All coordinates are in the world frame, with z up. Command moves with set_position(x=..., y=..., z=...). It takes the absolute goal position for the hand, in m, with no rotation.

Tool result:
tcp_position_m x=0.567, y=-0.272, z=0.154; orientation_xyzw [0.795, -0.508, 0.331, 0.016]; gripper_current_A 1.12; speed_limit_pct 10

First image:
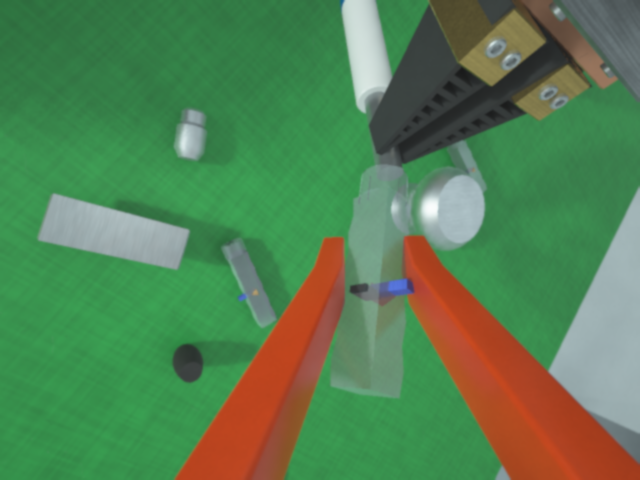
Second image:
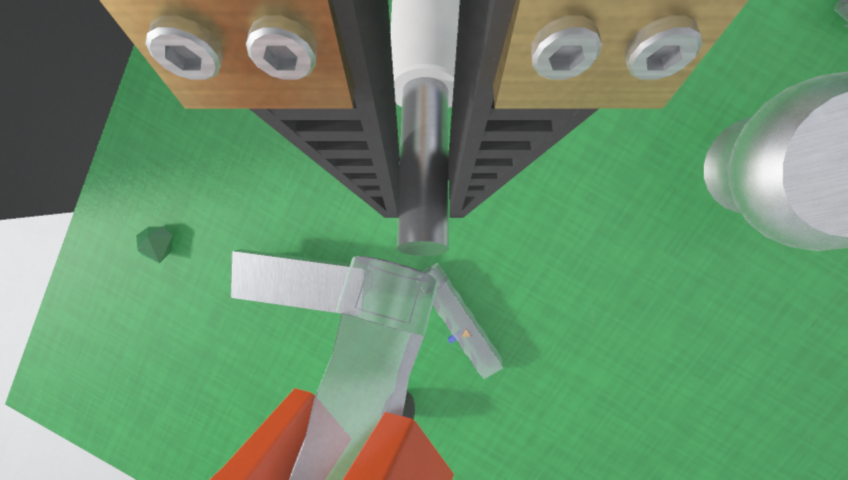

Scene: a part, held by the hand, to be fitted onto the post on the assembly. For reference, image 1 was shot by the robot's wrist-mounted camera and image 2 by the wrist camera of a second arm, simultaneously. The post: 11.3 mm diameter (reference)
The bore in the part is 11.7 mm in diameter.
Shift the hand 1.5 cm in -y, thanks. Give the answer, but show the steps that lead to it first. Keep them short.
Now at x=0.567, y=-0.272, z=0.154
Move by x=0.000, y=-0.015, z=0.000
x: 0.567 + 0.000 = 0.567
y: -0.272 - 0.015 = -0.287
z: 0.154 + 0.000 = 0.154
=> set_position(x=0.567, y=-0.287, z=0.154)
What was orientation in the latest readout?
[0.795, -0.508, 0.331, 0.016]
